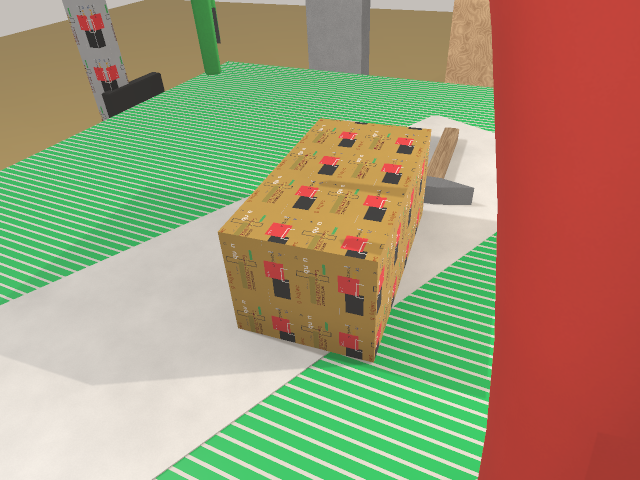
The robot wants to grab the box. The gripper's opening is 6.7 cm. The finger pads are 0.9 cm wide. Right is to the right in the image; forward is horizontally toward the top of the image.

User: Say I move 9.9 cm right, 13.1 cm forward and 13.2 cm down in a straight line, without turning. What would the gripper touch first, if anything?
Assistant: The box
